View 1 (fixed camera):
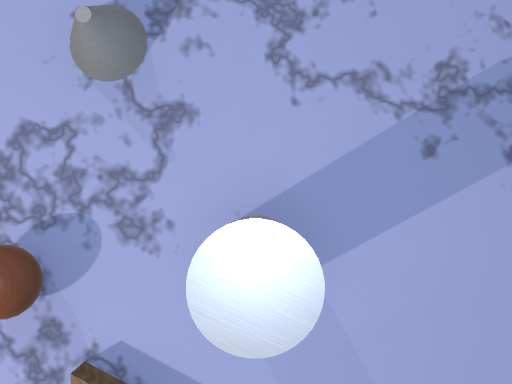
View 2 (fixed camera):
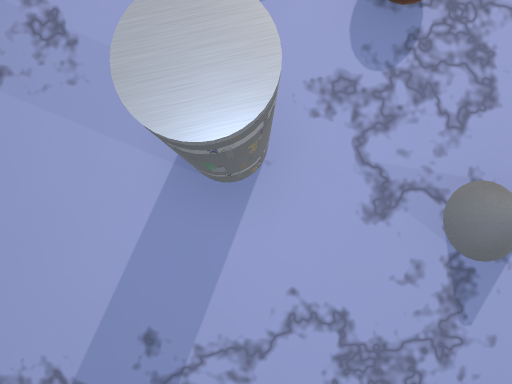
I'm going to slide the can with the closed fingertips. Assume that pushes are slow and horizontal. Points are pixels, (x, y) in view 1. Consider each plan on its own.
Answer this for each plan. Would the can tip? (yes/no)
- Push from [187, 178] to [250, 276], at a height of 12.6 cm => yes
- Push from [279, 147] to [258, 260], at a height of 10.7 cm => yes
